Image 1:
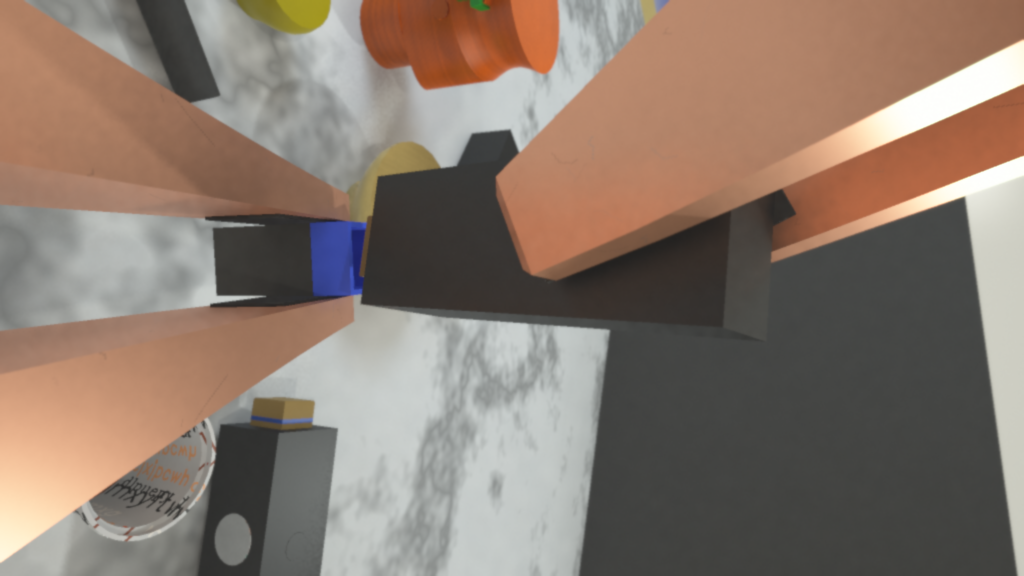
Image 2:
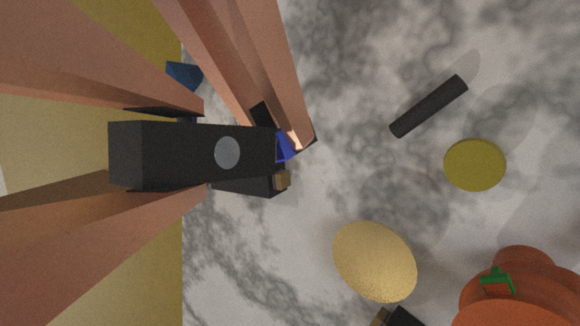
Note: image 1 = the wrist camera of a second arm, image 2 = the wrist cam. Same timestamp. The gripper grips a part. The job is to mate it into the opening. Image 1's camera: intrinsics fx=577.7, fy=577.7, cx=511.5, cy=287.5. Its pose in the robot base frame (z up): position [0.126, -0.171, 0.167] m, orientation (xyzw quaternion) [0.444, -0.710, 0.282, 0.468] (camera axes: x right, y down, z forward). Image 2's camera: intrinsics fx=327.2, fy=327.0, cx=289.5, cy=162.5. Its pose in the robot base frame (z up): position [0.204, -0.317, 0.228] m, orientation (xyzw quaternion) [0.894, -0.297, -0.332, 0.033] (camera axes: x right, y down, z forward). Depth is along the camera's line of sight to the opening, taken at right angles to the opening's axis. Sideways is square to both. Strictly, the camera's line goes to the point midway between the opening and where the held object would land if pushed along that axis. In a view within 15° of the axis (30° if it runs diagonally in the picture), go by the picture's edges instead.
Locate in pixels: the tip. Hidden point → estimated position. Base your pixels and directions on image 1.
(385, 252)
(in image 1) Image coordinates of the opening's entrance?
(369, 258)
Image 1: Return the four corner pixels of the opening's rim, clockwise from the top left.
(351, 226), (383, 229), (385, 286), (353, 289)
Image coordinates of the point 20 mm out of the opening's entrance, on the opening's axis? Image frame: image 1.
(444, 256)
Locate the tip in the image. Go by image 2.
(267, 150)
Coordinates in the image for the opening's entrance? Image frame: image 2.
(271, 149)
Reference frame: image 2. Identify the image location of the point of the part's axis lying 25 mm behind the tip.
(236, 151)
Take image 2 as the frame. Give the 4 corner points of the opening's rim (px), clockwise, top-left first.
(258, 140), (276, 135), (285, 158), (267, 162)
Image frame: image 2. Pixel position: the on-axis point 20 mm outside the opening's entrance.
(251, 161)
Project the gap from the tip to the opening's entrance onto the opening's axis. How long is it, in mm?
5 mm
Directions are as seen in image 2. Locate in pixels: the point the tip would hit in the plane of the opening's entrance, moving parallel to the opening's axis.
(272, 147)
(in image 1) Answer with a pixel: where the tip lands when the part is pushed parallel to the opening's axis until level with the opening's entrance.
(366, 252)
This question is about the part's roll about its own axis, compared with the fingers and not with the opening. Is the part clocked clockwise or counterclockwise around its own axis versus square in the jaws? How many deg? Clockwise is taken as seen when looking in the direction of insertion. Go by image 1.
2° clockwise
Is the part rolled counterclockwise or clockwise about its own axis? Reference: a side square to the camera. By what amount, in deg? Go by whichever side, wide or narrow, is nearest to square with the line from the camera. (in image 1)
12° clockwise
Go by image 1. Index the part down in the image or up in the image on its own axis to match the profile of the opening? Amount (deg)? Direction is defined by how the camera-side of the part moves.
12° down
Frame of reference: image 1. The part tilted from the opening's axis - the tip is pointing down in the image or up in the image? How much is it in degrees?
1° up
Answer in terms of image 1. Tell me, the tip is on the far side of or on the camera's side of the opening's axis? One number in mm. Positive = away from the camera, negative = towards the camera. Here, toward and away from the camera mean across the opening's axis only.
-1
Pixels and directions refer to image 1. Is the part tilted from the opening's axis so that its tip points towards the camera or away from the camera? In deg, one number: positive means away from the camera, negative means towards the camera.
18
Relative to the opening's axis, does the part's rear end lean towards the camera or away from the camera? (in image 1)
towards
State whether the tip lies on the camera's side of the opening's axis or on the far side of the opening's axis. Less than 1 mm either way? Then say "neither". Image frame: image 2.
camera's side
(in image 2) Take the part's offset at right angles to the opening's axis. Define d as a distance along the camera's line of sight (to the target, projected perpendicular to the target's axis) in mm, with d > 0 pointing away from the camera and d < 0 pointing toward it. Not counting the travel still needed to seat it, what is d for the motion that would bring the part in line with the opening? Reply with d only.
2
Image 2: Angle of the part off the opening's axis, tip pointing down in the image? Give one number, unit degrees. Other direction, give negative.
18
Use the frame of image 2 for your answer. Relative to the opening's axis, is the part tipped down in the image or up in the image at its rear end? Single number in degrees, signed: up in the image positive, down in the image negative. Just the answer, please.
18
